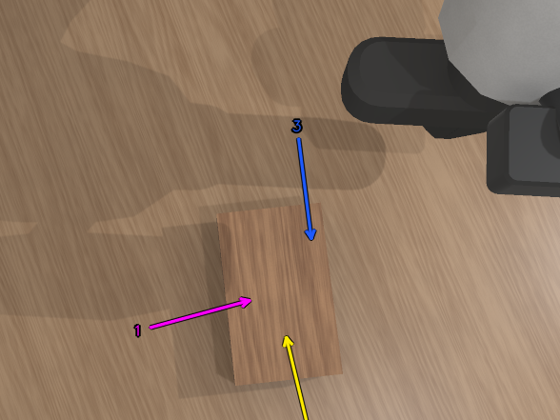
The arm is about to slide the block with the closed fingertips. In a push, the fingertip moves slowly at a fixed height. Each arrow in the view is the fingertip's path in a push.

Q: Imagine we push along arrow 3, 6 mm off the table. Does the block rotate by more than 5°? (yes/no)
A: yes
